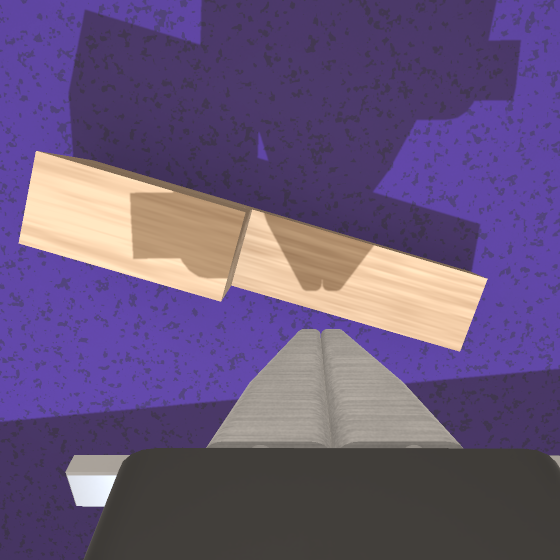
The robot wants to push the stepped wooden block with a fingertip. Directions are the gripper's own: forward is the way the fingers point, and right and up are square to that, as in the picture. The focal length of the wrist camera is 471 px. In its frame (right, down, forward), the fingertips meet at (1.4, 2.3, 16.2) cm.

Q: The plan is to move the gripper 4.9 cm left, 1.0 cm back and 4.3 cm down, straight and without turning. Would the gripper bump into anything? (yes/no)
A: no

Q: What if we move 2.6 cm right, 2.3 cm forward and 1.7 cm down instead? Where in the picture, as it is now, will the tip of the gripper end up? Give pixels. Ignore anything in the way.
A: (380, 346)

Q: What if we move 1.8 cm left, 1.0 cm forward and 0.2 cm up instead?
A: (269, 325)

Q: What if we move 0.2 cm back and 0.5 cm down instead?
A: (320, 361)
